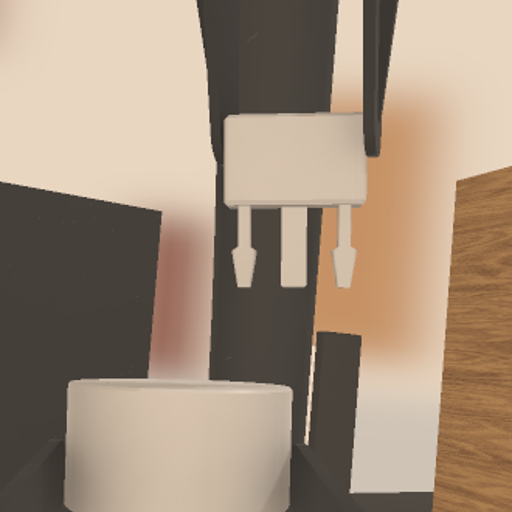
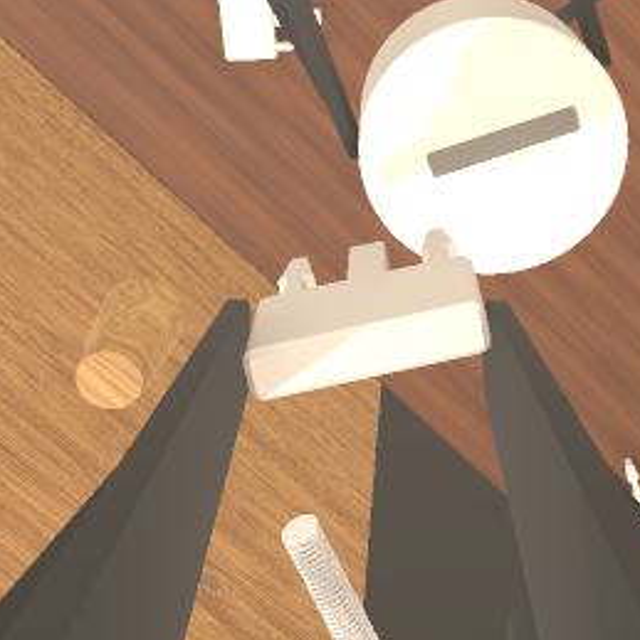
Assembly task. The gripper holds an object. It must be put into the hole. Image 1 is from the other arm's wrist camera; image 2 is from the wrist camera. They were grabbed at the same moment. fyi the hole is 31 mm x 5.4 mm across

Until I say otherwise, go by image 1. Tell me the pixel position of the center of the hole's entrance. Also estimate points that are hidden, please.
(171, 383)
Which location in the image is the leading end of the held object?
(293, 287)
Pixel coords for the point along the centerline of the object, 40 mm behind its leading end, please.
(295, 123)
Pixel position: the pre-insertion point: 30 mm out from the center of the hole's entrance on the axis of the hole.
(175, 259)
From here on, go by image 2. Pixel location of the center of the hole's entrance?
(503, 141)
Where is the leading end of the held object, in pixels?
(369, 256)
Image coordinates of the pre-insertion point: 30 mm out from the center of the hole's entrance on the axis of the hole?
(523, 194)
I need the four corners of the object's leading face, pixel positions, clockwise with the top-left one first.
(290, 259), (442, 226), (448, 252), (296, 285)
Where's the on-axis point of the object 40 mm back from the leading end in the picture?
(367, 349)
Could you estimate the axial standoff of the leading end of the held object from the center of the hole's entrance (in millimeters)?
24.5 mm
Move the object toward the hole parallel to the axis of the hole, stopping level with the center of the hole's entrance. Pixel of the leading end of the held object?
(370, 206)
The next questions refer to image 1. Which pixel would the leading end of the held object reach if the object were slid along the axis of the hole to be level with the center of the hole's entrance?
(290, 386)
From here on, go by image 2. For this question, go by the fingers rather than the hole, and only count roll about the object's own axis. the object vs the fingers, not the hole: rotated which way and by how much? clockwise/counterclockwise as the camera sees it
counterclockwise, 13.3°
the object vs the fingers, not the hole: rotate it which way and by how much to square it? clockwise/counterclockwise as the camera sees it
clockwise, 13.3°
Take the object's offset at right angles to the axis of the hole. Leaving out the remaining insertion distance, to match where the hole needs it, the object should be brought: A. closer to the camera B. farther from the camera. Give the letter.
A
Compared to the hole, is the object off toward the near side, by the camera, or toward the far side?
Toward the far side, 9.0 mm.
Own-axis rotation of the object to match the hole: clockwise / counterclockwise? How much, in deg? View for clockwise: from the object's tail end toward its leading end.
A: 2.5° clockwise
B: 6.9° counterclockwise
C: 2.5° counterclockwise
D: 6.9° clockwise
B
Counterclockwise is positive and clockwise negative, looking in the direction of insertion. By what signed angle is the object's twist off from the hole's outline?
-6.9°
